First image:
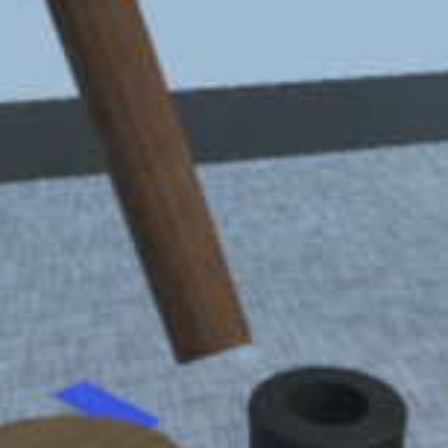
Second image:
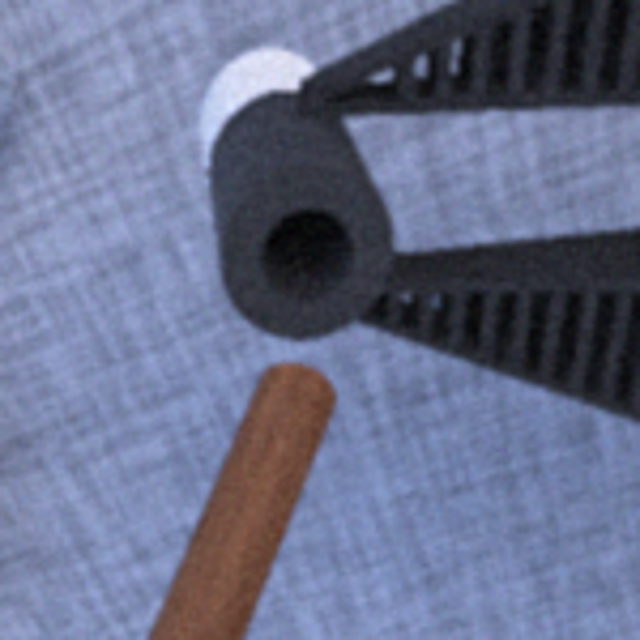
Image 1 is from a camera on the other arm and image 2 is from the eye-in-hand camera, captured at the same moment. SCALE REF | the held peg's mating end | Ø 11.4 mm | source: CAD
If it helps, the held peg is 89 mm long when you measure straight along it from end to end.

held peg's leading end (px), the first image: (215, 354)
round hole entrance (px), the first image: (329, 402)
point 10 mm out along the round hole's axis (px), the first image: (333, 340)
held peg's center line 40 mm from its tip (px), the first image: (113, 61)
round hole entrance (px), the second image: (307, 256)
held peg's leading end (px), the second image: (297, 392)
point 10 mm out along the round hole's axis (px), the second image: (315, 282)
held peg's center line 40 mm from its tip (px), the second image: (201, 625)
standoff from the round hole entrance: 5.7 mm
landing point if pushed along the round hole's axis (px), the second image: (293, 375)
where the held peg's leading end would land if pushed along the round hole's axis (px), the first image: (216, 389)
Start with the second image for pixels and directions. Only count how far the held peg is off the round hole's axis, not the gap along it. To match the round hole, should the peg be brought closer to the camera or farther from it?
Closer
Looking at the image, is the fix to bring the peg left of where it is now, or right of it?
The fix is to bring it right.
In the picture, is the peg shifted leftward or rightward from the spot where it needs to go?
It's shifted leftward.
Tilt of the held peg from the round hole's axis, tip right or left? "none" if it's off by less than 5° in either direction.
right
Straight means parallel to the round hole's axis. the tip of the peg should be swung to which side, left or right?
left
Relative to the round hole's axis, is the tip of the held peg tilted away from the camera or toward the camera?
toward
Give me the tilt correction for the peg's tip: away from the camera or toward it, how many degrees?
Away from the camera, 17°
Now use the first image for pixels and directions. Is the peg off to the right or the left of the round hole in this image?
The left
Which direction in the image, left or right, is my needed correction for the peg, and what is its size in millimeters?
Right, 16.4 mm
